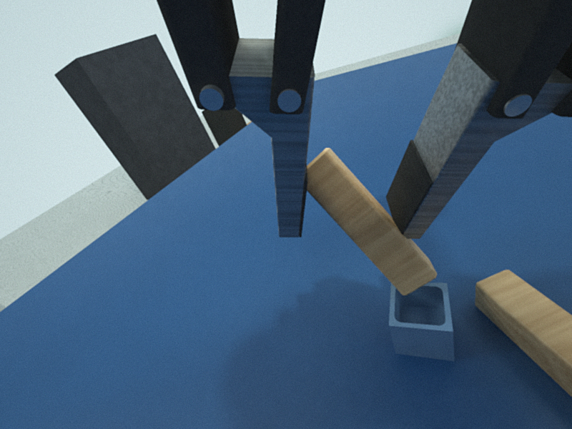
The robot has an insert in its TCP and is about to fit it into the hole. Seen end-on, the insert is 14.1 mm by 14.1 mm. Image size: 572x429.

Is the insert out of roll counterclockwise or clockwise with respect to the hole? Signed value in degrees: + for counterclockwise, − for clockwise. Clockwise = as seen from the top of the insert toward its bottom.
16.7

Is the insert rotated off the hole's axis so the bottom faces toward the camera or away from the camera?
Toward

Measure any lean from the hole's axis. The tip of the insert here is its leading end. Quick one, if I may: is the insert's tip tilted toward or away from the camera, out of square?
Toward

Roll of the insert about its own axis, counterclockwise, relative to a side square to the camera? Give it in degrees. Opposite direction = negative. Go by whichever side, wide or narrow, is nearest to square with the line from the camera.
-10.7

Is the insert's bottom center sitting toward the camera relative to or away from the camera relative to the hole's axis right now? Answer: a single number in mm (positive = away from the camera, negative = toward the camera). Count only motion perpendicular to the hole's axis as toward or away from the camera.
8
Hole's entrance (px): [418, 303]
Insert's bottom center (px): [417, 277]
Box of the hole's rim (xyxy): [394, 285, 446, 326]
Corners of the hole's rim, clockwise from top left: [395, 285], [442, 286], [446, 326], [394, 321]
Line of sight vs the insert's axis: 60.5°
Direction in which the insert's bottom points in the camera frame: [0.68, 0.73, 0.07]
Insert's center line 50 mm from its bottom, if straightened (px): [400, 157]
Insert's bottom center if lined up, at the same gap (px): [417, 295]
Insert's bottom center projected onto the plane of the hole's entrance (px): [418, 286]
